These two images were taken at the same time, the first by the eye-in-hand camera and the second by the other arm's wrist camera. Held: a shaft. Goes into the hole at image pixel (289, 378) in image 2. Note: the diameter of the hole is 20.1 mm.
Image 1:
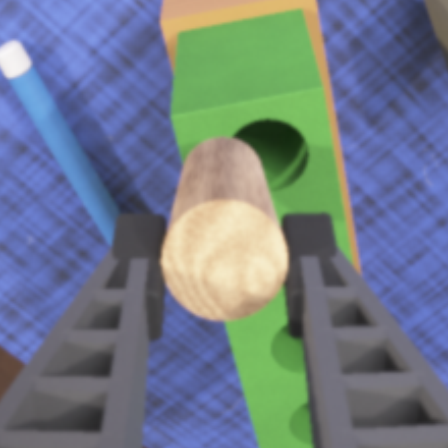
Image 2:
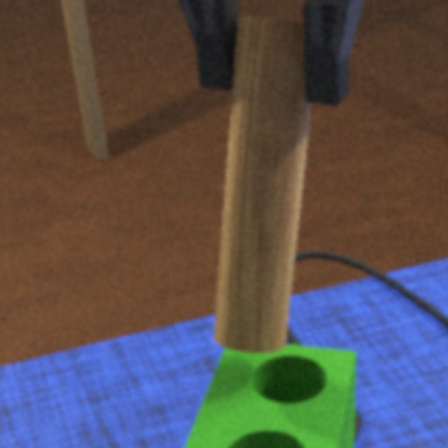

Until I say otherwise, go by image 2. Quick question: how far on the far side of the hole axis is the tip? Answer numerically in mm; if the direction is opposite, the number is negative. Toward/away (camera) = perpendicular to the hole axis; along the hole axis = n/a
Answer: 4.4
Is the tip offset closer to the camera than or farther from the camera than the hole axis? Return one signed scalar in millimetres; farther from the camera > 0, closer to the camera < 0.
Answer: 4.4
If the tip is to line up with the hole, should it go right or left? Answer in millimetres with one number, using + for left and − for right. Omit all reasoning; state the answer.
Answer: -10.0
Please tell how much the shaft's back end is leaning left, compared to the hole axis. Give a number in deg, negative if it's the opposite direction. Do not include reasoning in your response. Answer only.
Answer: -8
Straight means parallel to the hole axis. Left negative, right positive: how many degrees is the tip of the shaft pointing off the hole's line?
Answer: -8°
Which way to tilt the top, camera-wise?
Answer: Toward the camera.
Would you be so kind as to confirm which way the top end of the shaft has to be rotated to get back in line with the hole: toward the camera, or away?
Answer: Toward
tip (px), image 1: (222, 176)
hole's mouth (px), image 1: (267, 156)
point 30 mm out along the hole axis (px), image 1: (275, 223)
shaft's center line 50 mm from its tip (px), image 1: (223, 222)
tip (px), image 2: (249, 341)
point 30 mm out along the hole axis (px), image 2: (286, 283)
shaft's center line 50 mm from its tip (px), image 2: (267, 145)
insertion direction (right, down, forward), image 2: [-0.02, 0.78, 0.63]
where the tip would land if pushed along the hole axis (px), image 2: (251, 369)
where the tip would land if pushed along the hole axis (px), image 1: (221, 157)
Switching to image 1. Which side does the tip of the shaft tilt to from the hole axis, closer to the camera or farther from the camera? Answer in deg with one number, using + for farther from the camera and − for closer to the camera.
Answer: 20
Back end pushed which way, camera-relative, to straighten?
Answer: Away from the camera.
